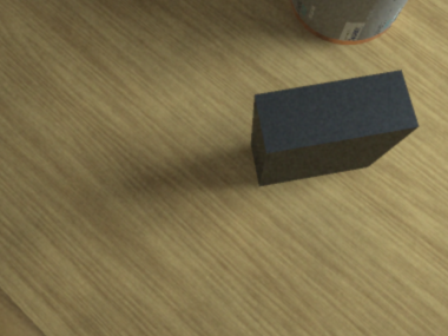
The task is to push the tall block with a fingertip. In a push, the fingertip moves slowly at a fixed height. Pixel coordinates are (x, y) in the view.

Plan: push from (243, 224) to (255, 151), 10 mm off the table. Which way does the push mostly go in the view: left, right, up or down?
up

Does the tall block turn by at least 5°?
Yes.
